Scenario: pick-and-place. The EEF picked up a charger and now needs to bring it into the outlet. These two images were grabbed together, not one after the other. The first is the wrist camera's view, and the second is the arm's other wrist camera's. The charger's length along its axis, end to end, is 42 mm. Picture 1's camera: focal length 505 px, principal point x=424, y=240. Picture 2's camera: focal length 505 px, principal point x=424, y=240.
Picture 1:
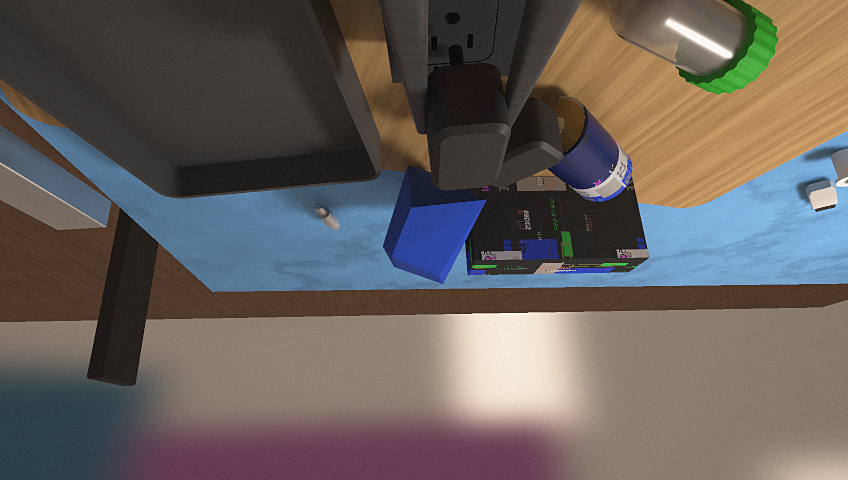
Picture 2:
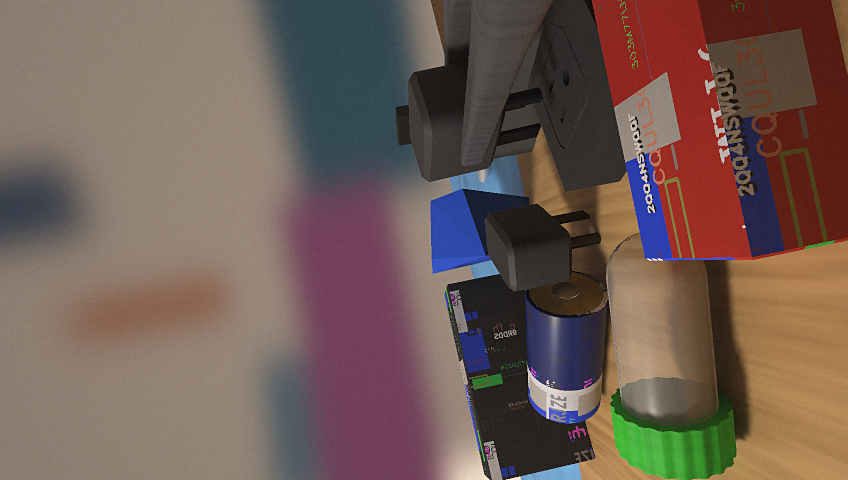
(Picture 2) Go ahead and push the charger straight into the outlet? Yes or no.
No. Tilt the charger's back end 3° up in the image and 2° farther from the camera, pivoting on its tip. Roll it 2° counterclockwise, as seen from its back end. Move the charger 3.6 mm up in the image and 4.5 mm closer to the camera. Then push it straight in.
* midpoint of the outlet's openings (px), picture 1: x=452, y=31
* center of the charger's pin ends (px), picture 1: x=454, y=60
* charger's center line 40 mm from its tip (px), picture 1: x=468, y=159
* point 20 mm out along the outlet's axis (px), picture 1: x=455, y=79
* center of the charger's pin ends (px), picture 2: x=536, y=105
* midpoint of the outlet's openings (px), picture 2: x=561, y=90
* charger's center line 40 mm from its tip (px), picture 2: x=420, y=131
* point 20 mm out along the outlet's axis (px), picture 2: x=502, y=100
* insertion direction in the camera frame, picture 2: [0.98, -0.19, 0.08]
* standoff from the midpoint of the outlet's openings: 7.5 mm
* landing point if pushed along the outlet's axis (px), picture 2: x=557, y=101
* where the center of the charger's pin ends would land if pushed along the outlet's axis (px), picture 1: x=452, y=43
